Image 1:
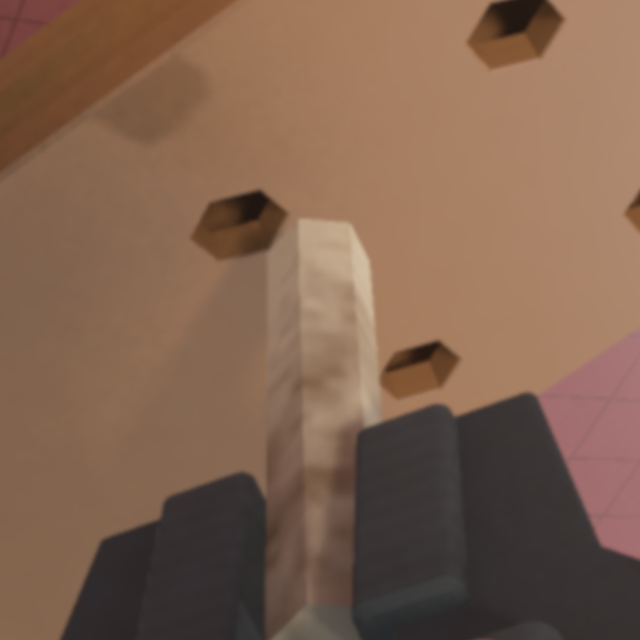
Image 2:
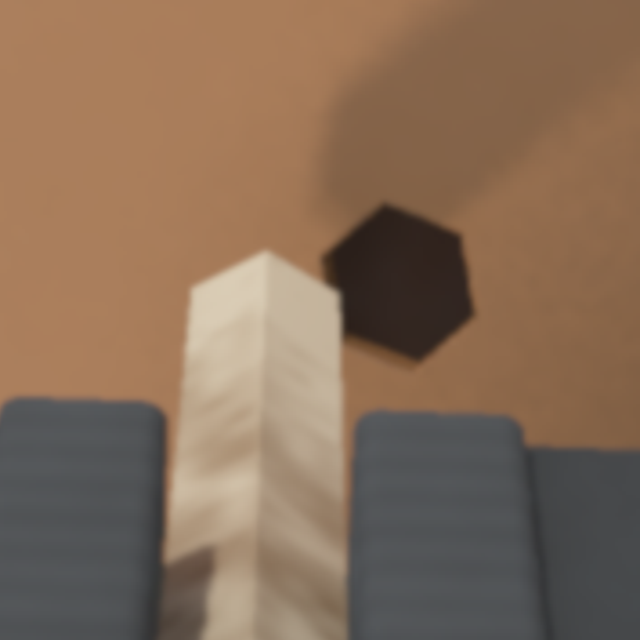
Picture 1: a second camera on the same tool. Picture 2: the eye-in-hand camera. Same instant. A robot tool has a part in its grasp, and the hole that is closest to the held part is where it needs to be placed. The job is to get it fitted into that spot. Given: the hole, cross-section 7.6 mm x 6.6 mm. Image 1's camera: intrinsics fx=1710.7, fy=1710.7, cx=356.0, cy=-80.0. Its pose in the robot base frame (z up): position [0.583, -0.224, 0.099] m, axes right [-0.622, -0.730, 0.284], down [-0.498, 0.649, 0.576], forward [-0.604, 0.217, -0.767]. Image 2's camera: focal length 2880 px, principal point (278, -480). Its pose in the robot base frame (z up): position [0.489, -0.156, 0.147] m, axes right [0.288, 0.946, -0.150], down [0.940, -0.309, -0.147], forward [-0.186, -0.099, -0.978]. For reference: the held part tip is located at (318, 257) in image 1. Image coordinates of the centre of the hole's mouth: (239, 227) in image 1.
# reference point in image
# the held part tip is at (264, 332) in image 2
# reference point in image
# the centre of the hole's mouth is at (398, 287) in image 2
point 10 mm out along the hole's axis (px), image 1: (272, 327)
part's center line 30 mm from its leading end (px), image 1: (331, 581)
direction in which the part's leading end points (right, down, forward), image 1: [-0.04, -0.42, 0.91]
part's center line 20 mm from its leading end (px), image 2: (255, 558)
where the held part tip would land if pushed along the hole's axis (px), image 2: (288, 311)
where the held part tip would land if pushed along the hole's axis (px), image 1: (292, 186)

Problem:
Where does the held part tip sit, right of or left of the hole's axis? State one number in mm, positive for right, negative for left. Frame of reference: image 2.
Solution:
-5

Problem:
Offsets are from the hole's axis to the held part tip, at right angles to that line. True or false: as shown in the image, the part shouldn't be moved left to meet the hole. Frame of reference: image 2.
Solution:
True

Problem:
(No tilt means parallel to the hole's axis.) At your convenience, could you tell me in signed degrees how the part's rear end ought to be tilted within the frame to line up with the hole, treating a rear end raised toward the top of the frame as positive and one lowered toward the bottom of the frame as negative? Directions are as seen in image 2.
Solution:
+16°

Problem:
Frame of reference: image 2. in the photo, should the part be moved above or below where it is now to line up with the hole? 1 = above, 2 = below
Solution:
1

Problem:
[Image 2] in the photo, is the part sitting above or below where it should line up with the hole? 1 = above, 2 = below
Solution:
2

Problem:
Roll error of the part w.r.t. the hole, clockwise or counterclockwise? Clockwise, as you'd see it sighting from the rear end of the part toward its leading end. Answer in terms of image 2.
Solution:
clockwise

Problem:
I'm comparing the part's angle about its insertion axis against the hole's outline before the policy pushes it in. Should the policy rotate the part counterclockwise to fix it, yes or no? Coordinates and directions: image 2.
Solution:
Yes.

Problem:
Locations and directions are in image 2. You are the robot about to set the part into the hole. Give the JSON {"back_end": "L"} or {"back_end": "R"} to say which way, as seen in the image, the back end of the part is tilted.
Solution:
{"back_end": "R"}

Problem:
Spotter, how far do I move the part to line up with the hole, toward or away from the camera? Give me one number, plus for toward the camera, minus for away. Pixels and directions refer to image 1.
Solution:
-2 mm

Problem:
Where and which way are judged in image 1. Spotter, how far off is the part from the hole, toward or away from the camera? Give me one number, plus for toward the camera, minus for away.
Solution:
+2 mm
